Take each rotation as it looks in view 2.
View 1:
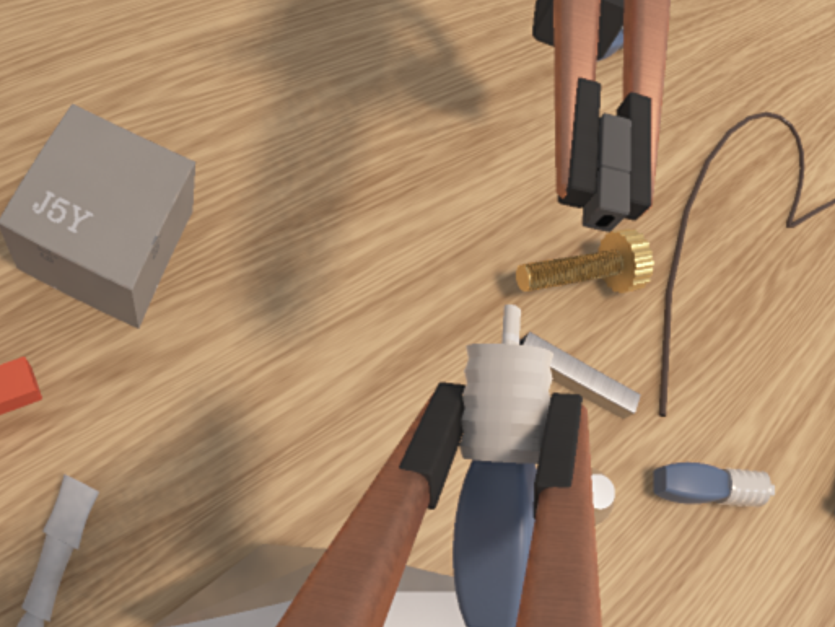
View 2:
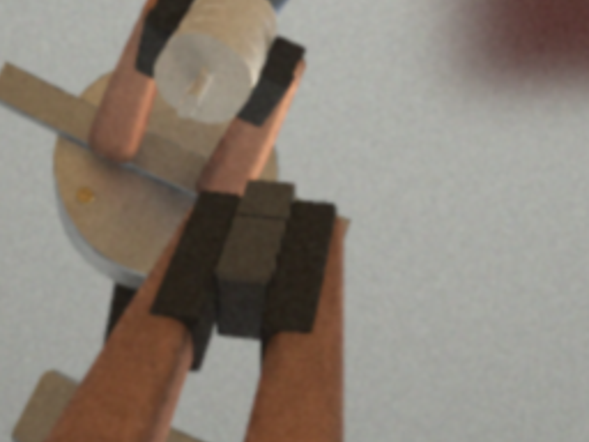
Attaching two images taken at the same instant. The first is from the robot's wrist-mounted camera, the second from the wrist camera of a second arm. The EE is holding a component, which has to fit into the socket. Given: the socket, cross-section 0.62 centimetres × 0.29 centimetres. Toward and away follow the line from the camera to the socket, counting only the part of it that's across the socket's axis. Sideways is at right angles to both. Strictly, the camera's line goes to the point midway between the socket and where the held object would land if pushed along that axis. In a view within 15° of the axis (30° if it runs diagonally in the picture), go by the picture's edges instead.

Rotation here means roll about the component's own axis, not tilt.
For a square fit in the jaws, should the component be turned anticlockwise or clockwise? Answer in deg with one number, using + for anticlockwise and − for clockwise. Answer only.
9
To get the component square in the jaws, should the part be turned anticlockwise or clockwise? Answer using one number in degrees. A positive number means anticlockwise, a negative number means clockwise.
9
